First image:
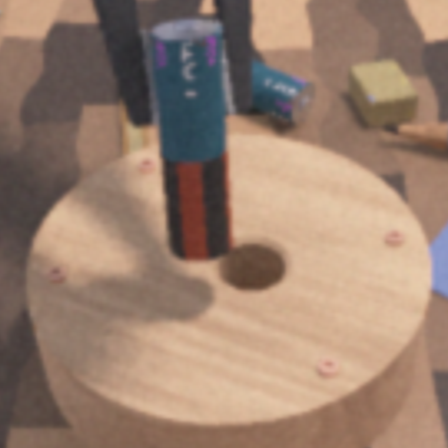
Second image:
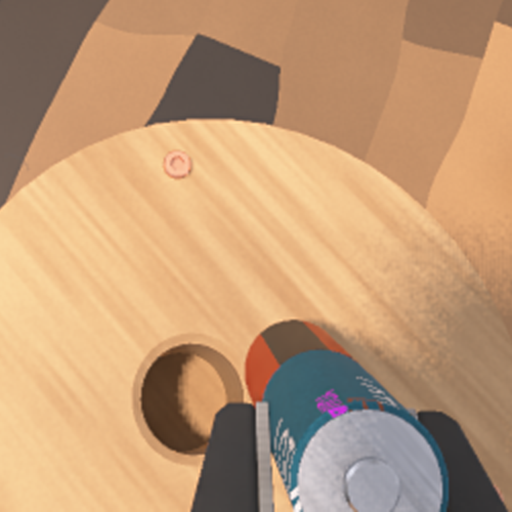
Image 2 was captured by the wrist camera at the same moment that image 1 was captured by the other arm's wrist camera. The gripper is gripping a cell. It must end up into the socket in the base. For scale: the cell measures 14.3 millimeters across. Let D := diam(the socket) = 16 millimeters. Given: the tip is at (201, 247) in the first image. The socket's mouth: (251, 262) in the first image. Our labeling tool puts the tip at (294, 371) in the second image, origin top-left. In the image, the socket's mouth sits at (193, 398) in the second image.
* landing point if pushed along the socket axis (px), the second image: (277, 375)
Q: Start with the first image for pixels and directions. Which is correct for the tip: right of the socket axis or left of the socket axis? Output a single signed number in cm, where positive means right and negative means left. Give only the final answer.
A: -1.12
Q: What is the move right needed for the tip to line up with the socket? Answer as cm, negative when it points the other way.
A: 1.12
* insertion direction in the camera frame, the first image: [-0.03, 0.76, 0.65]
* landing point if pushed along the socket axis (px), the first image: (204, 288)
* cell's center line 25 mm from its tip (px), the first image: (193, 143)
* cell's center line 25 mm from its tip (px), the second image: (323, 415)
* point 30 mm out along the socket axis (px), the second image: (217, 392)
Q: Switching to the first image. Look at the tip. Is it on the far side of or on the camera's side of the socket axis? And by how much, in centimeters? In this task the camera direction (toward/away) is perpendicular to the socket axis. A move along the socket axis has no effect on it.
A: 0.75 cm to the camera's side
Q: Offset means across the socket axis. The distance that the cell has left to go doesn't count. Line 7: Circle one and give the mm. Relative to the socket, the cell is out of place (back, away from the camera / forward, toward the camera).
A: Forward, toward the camera, 7.5 mm
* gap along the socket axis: 1.32 cm
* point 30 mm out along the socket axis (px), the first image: (249, 164)
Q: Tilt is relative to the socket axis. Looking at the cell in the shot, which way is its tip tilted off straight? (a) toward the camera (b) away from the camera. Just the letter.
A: a
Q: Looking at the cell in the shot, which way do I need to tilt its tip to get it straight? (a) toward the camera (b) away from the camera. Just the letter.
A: b
